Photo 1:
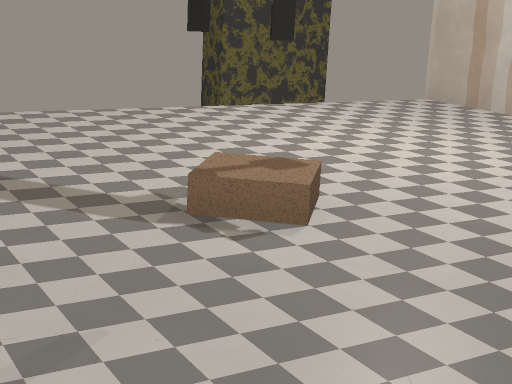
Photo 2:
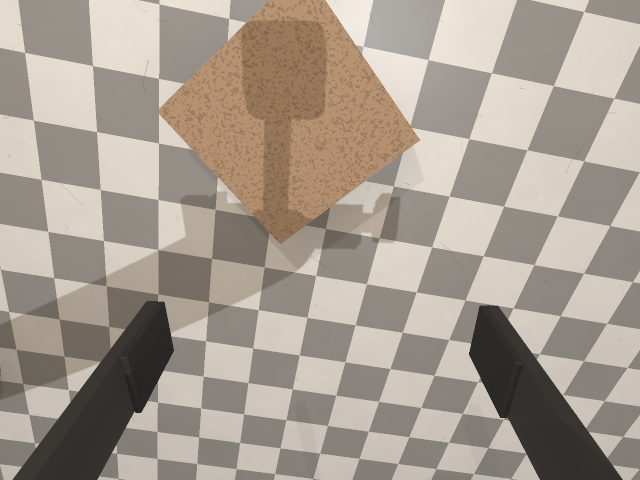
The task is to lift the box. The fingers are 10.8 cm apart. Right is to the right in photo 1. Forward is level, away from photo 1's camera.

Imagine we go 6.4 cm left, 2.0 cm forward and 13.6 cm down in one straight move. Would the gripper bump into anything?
No.
